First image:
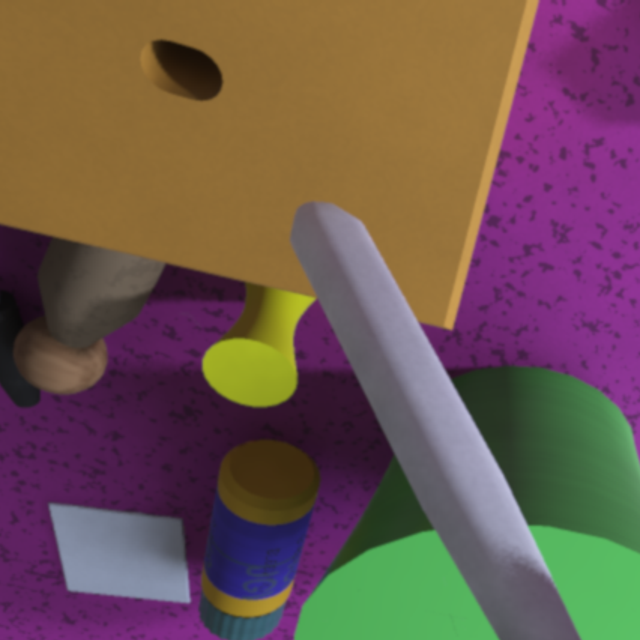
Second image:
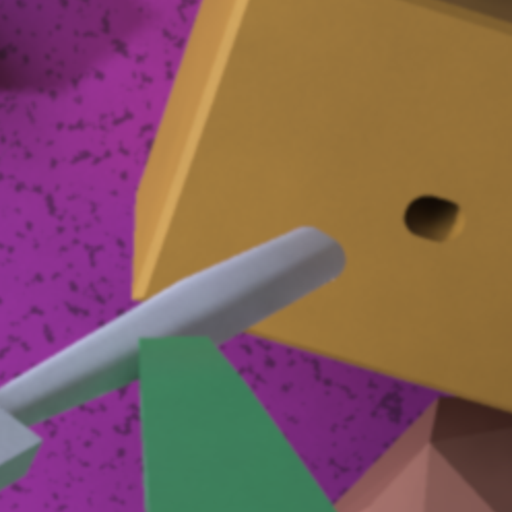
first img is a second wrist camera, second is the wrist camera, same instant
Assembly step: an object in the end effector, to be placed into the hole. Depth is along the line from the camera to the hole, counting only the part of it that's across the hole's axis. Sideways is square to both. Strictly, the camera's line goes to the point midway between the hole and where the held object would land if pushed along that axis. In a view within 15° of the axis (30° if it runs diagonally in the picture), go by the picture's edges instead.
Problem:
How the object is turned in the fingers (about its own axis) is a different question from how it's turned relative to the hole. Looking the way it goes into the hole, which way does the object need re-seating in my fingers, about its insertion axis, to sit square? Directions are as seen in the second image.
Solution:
Counterclockwise
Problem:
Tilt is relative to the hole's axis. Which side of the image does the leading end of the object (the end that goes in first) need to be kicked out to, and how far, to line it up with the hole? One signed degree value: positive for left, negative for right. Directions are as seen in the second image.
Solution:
19.2°
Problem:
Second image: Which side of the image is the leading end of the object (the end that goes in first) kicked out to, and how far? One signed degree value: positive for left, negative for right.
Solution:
-19.2°
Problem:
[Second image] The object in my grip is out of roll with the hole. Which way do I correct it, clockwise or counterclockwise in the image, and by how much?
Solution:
Counterclockwise, by 7.3°.
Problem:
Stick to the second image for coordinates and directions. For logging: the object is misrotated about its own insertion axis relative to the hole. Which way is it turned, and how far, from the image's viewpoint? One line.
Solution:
clockwise 7.3 degrees
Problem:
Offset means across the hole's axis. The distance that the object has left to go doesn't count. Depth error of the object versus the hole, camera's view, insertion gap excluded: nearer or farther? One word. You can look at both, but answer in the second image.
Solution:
nearer
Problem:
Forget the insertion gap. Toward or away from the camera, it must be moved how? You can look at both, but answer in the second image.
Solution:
Away from the camera
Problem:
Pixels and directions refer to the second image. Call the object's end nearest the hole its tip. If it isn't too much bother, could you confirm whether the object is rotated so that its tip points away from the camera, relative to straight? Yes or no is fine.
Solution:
Yes
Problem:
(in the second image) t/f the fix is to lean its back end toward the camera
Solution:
false
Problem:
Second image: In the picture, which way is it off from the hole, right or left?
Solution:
left
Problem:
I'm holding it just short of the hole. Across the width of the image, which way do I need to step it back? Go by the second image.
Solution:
To the right.
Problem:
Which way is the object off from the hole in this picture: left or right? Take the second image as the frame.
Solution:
left
